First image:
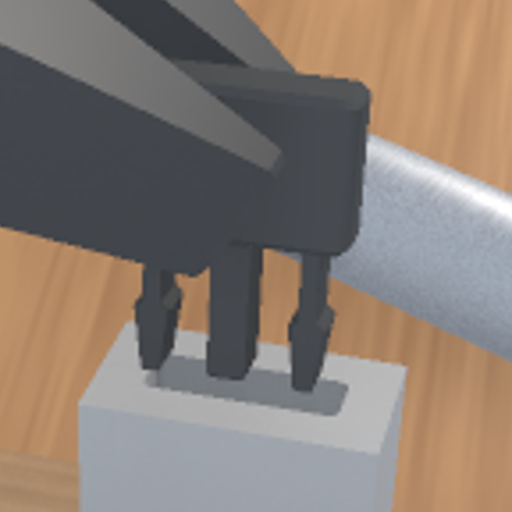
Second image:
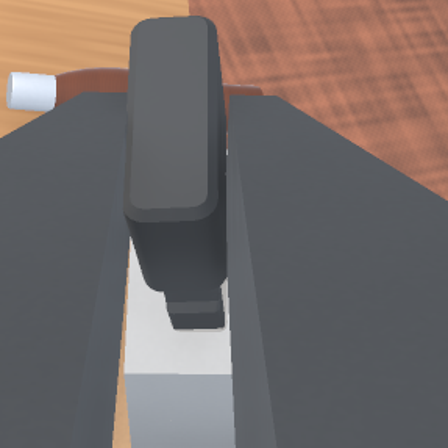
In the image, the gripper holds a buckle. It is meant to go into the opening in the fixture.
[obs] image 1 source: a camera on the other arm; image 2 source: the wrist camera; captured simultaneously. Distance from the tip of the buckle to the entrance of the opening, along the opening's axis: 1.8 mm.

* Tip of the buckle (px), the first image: (231, 368)
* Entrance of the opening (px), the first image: (246, 384)
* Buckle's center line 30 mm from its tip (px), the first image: (244, 126)
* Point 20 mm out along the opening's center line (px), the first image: (253, 235)
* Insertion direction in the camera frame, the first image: [-0.09, 0.79, 0.60]
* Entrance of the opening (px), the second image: (199, 253)
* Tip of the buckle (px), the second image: (199, 259)
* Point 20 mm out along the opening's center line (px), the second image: (203, 176)
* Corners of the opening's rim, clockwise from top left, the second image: (173, 181), (225, 182), (227, 332), (170, 331)
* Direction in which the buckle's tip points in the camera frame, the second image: [0.08, 0.53, 0.84]
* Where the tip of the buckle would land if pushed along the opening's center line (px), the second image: (198, 265)
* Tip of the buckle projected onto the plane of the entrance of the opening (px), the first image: (231, 381)
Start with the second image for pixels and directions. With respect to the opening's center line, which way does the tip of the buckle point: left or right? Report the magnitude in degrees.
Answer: Right, 6.4°
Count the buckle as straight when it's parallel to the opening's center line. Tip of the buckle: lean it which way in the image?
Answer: Left
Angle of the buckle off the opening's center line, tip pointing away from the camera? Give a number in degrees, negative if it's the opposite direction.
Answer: 1.4
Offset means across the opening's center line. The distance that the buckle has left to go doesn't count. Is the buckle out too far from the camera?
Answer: No
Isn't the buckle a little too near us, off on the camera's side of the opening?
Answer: Yes
